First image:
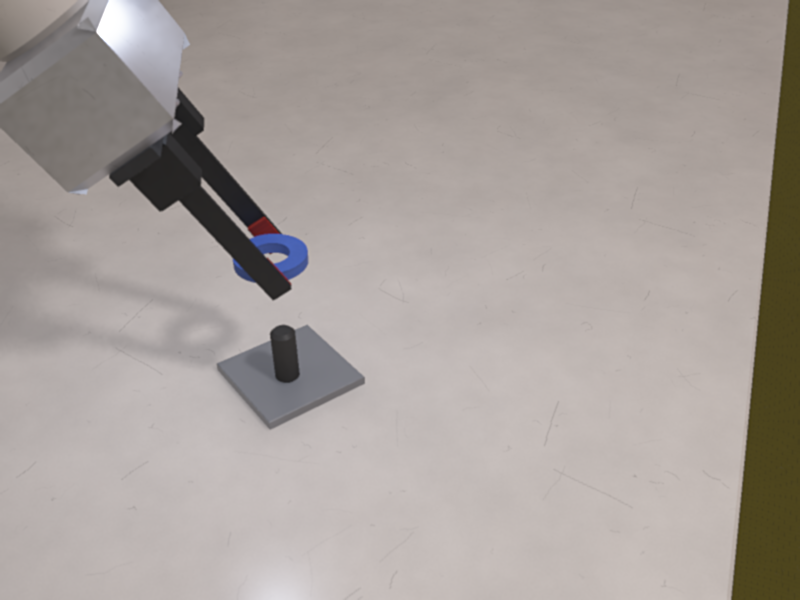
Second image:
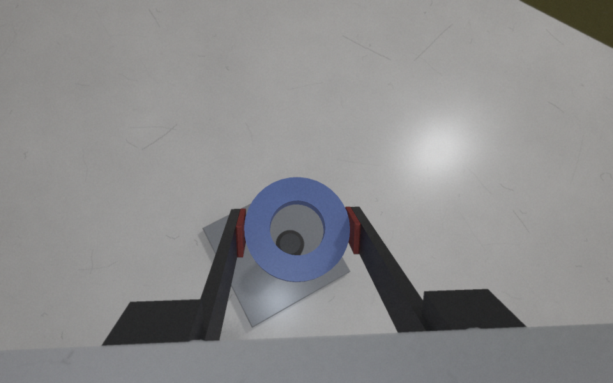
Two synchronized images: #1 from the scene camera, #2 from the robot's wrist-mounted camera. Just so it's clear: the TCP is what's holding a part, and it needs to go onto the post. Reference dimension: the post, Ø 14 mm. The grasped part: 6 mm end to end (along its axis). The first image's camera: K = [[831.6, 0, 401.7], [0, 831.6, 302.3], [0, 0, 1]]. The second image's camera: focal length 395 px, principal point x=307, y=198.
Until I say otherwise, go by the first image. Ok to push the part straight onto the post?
Yes. It's lined up and straight, so push it straight on.
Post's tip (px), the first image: x=282, y=330
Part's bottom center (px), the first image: x=271, y=263
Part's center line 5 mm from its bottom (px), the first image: x=270, y=255
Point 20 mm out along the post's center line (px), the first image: x=278, y=300
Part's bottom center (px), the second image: x=296, y=230
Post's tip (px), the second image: x=290, y=243
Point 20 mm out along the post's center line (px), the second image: x=291, y=237
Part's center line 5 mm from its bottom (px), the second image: x=297, y=228
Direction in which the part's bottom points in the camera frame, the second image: [-0.07, 0.25, 0.97]
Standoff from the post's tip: 44.2 mm
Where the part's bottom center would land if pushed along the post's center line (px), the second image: x=292, y=246
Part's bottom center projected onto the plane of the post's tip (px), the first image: x=279, y=331
